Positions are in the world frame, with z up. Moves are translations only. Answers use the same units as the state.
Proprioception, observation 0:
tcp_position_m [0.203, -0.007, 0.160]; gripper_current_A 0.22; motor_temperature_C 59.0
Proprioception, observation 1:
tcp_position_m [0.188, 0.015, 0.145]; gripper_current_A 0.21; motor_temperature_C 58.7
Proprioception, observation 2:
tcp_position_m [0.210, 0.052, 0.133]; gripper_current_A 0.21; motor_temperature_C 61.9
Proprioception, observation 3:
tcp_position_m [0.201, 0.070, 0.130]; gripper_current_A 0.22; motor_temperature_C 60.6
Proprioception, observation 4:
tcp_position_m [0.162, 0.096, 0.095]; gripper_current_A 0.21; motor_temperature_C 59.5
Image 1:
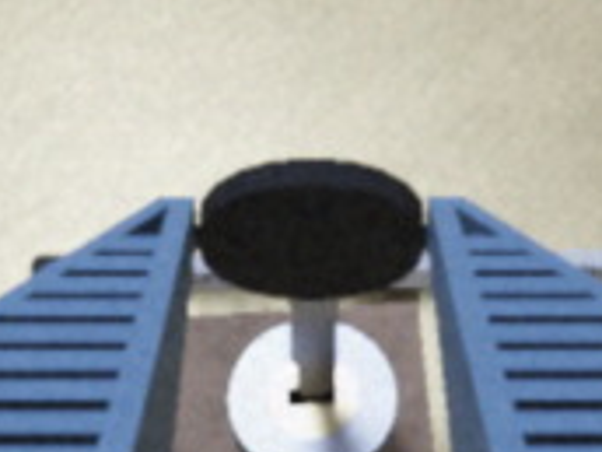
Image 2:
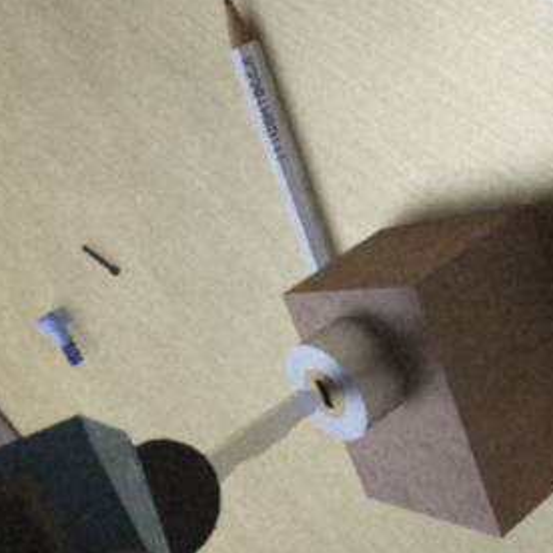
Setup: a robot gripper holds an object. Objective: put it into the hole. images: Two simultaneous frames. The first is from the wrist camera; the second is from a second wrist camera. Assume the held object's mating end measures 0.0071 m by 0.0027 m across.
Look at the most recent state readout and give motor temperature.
59.5 C

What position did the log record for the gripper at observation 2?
[0.210, 0.052, 0.133]
